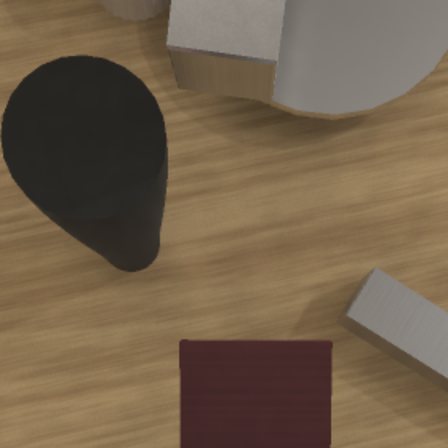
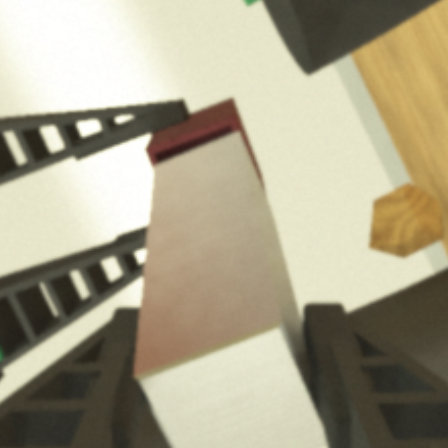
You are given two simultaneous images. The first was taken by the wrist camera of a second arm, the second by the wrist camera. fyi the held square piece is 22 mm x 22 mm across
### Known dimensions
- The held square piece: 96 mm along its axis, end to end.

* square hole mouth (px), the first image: (257, 341)
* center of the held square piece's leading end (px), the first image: (223, 77)
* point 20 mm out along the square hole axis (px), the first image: (257, 245)
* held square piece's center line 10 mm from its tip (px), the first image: (229, 28)
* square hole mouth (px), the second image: (206, 177)
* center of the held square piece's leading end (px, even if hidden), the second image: (213, 188)
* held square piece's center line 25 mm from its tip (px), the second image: (217, 227)
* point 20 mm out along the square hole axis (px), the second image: (205, 192)
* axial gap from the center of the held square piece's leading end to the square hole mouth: 56.0 mm
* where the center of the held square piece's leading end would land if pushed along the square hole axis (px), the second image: (215, 148)
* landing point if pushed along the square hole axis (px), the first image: (223, 341)
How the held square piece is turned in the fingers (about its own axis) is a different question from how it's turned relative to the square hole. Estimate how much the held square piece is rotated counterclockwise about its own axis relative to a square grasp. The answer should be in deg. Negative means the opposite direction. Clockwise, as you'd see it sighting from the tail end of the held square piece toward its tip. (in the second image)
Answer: +21
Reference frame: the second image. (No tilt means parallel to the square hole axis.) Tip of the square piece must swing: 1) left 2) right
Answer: 2
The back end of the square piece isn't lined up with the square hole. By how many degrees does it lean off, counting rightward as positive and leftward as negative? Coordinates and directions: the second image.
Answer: +2°
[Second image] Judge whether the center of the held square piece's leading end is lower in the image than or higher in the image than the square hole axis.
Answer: higher
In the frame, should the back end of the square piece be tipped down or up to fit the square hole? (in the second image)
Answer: up
